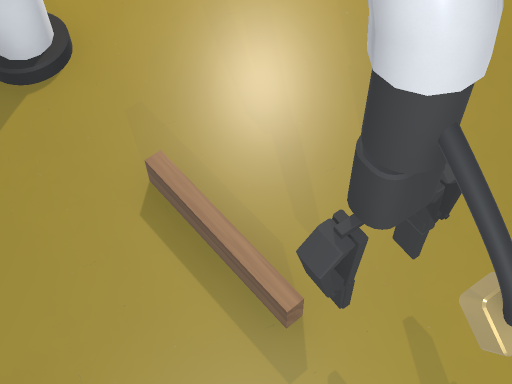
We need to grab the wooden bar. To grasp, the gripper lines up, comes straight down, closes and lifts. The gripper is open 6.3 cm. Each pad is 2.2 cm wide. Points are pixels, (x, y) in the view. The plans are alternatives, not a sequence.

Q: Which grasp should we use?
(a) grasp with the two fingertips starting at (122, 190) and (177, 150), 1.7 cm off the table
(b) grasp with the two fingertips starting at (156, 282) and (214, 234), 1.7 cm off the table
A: (a)

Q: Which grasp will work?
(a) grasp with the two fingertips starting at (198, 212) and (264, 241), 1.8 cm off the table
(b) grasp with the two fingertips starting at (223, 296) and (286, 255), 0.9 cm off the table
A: (b)

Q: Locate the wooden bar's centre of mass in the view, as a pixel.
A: (220, 234)
